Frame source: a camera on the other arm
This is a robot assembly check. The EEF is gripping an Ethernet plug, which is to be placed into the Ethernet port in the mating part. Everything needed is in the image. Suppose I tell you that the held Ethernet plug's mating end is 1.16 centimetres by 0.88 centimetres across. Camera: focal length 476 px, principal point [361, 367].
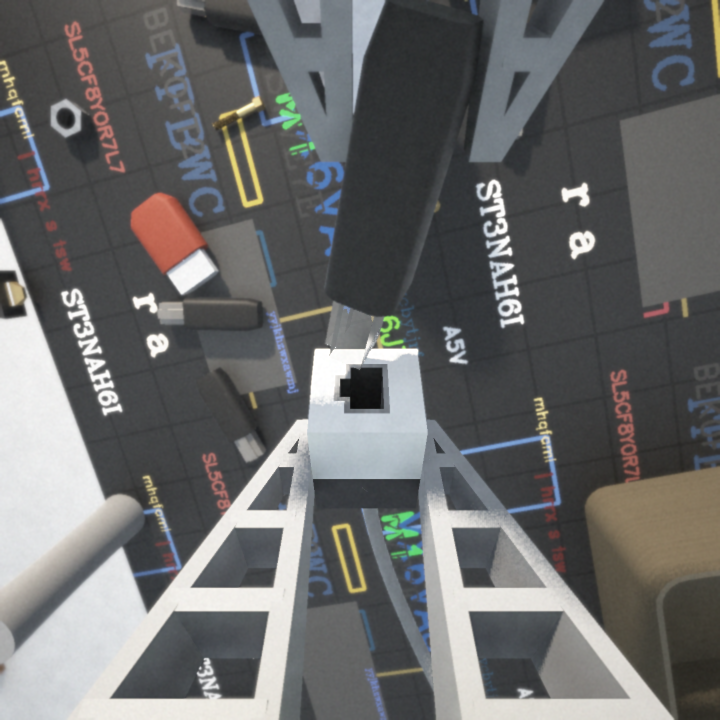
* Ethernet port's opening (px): [366, 387]
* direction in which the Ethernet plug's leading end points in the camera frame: [-0.19, 0.71, 0.67]
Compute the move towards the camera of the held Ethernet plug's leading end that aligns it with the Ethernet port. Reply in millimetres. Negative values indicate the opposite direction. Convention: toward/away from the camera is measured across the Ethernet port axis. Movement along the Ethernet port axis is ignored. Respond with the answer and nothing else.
3.9
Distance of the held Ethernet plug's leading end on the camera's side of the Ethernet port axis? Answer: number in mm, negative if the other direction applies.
-3.9
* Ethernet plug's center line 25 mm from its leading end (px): [381, 236]
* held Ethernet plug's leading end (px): [354, 347]
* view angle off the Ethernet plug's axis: 50°
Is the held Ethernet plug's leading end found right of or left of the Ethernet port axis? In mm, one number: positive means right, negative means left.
-2.5
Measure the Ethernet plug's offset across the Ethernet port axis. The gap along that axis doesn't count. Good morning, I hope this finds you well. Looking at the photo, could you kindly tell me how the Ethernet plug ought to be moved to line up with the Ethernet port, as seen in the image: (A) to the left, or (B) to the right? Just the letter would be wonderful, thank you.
B
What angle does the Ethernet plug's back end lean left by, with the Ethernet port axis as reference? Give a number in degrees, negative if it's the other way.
-11
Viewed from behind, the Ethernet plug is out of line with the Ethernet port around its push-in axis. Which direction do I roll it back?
Counterclockwise
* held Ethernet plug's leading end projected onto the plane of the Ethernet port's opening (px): [354, 374]
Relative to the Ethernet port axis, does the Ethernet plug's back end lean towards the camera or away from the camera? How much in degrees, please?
1° away
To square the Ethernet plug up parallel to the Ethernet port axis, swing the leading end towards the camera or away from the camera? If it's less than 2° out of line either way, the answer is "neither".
neither
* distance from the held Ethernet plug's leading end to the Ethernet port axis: 4.6 mm
